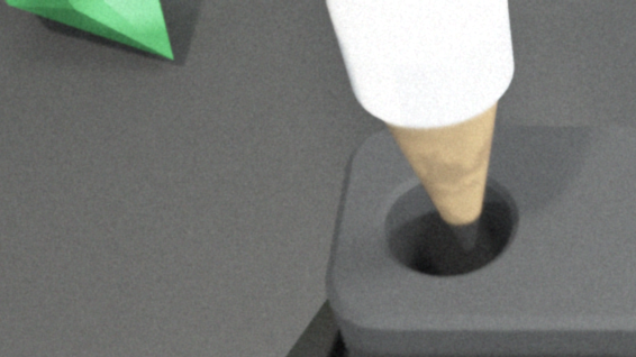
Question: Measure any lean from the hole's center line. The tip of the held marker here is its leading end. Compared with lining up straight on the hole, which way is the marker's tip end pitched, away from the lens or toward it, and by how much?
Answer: Toward the lens, 2.1°

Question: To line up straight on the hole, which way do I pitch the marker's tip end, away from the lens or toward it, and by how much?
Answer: Away from the lens, 2.1°

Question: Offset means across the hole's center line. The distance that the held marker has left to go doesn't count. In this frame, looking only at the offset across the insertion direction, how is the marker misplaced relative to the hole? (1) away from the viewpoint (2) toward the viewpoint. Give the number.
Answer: 2

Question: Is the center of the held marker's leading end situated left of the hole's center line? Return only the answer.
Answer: No

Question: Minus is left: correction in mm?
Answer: -1.8 mm

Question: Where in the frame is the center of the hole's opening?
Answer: (447, 220)

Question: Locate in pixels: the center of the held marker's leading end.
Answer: (468, 245)

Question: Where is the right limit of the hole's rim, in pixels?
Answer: (511, 212)

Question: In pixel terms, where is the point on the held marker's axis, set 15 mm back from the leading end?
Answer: (447, 144)

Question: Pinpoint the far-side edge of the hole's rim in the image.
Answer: (441, 173)

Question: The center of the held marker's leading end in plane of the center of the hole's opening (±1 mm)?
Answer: Yes

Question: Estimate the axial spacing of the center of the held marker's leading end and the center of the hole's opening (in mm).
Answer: 0.4 mm

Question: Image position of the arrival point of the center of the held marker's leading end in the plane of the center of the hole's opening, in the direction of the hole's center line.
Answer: (468, 247)
